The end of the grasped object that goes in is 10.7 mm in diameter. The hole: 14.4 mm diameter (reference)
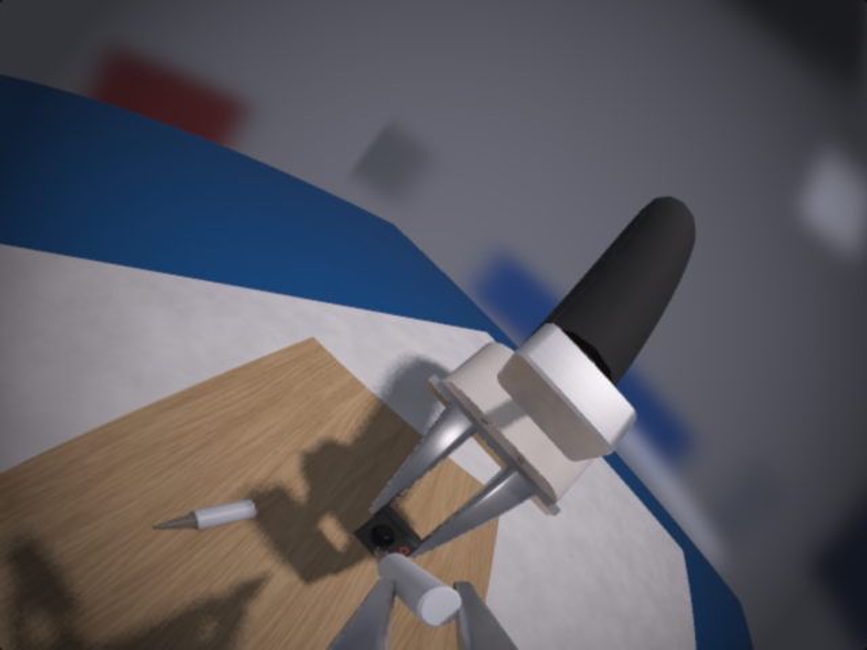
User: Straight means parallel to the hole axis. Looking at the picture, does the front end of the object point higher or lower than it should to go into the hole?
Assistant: higher
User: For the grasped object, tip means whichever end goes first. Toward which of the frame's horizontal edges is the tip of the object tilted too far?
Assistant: Toward the top edge
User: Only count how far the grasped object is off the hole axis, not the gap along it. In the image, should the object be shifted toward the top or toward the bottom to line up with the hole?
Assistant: Toward the top
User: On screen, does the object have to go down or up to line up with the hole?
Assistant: Up
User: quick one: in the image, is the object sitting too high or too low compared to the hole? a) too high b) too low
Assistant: b
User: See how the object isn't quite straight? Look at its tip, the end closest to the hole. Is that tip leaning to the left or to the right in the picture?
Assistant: Left
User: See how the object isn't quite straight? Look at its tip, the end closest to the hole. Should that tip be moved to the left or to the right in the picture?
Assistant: Right
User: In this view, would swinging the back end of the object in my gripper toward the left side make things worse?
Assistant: No
